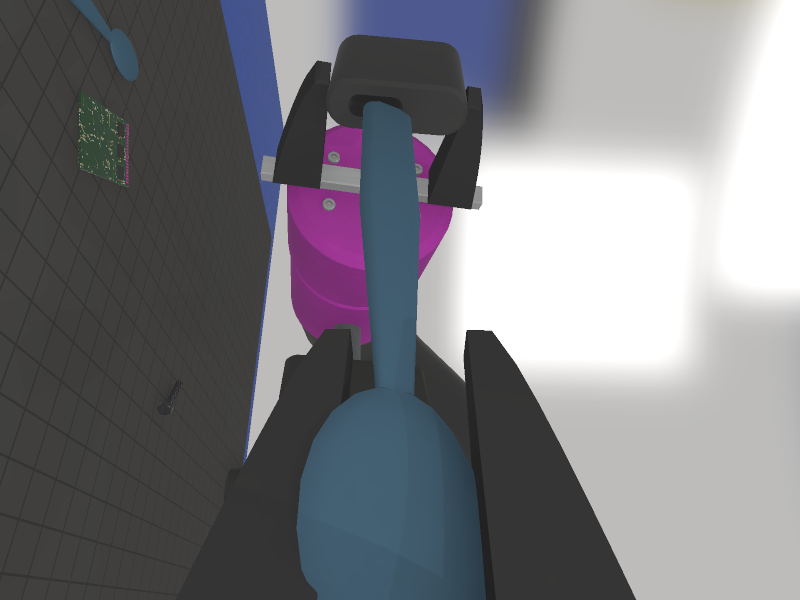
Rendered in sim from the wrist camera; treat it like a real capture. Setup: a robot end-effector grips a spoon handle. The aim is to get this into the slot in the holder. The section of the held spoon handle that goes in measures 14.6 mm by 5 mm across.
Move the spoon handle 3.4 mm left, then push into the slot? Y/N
No. Swing the spoon handle's tail end 3° left, pivoting on its leading end. Twist it 18° counterclockwise, as seen from its tail end. Then make that move, and push it straight in.
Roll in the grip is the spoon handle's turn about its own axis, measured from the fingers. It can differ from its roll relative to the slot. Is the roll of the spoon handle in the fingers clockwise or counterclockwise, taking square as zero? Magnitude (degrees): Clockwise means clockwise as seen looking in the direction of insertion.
Clockwise, 23°
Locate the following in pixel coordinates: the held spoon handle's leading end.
(387, 109)
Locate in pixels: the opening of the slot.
(375, 107)
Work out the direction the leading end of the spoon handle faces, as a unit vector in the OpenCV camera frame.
[-0.03, -0.69, 0.72]
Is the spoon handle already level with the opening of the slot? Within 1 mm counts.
Yes
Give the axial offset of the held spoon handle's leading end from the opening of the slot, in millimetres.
0.6 mm
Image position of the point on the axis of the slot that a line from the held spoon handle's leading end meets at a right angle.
(375, 108)
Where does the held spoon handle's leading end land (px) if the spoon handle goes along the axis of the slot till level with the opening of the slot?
(387, 108)
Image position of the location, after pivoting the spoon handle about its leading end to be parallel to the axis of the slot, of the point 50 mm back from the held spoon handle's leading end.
(379, 207)
